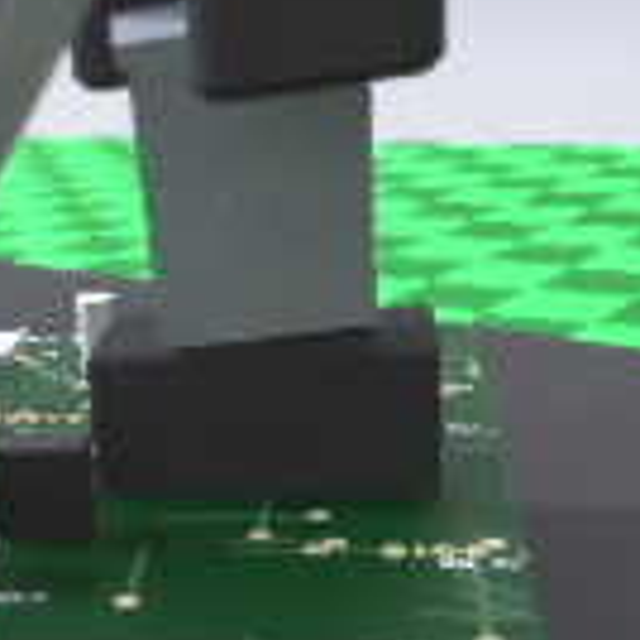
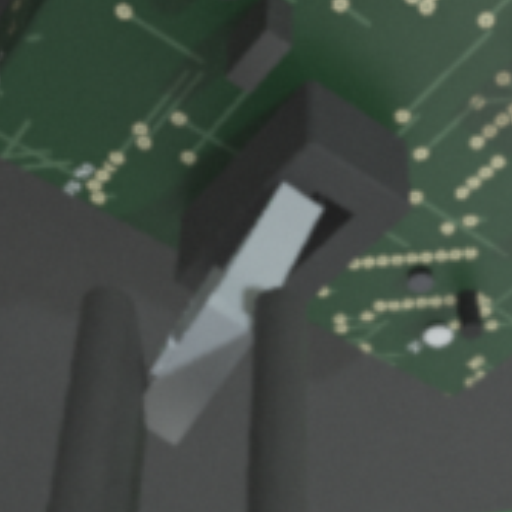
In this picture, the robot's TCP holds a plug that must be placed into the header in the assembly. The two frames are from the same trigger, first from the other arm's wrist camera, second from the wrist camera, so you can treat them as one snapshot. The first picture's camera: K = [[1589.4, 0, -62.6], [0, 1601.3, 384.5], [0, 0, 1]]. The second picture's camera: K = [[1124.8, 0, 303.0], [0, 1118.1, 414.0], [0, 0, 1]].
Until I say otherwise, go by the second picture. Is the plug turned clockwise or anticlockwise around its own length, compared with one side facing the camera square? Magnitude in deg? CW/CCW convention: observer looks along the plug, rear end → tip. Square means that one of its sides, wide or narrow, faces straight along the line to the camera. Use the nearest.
clockwise, 4 degrees
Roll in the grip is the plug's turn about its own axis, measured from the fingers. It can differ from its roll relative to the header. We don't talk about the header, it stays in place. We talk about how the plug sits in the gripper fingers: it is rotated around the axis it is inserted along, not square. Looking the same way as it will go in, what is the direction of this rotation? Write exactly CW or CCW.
CW
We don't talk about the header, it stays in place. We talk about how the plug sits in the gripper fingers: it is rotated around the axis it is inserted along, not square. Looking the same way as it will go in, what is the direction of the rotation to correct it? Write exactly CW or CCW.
CCW
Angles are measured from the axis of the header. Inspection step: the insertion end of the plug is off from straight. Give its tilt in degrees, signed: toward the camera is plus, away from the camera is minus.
-12°
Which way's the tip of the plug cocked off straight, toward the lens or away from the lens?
Away
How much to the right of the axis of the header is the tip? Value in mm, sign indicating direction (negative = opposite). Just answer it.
-2.7
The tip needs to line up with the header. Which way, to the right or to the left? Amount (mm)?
right, 2.7 mm
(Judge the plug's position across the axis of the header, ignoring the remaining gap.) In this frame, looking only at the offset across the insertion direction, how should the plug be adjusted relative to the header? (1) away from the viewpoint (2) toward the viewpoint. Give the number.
1
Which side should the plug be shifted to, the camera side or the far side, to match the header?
The far side, 1.5 mm.
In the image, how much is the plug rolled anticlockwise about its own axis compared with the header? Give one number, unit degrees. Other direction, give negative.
9
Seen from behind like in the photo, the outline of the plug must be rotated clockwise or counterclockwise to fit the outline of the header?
clockwise
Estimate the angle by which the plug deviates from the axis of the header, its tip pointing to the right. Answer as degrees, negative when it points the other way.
16
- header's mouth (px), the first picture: (262, 330)
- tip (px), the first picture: (264, 322)
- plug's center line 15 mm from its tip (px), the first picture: (252, 165)
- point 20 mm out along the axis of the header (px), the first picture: (253, 98)
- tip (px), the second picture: (267, 245)
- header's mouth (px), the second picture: (289, 247)
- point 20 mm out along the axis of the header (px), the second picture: (288, 367)
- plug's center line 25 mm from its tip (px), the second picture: (200, 361)
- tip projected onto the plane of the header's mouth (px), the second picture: (267, 237)
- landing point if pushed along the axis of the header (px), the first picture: (264, 339)
